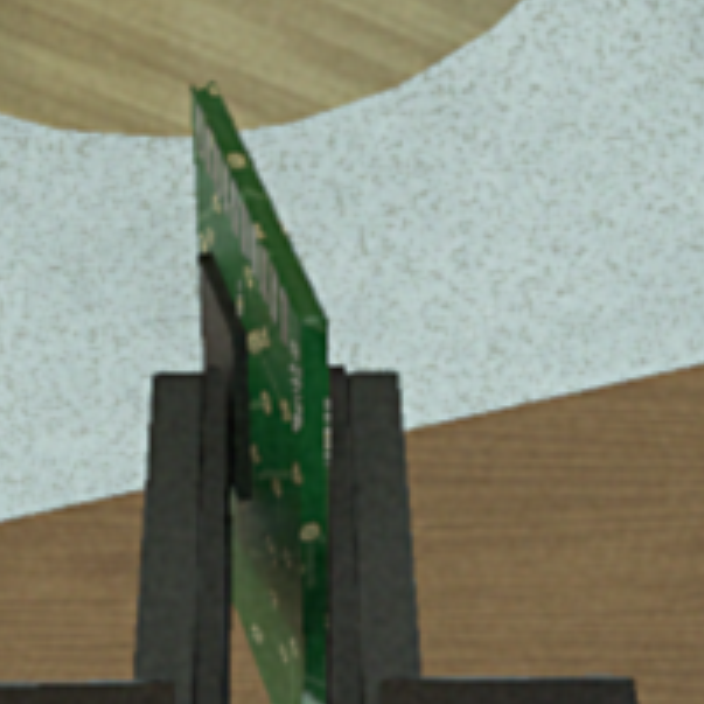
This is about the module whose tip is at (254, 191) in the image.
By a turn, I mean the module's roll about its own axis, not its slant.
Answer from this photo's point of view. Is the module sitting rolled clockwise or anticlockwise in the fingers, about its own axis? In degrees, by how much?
anticlockwise, 16°
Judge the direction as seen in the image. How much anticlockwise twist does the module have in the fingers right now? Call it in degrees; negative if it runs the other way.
16
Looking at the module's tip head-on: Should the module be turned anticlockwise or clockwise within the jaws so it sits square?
clockwise
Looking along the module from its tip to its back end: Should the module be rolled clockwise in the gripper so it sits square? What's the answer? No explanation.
yes
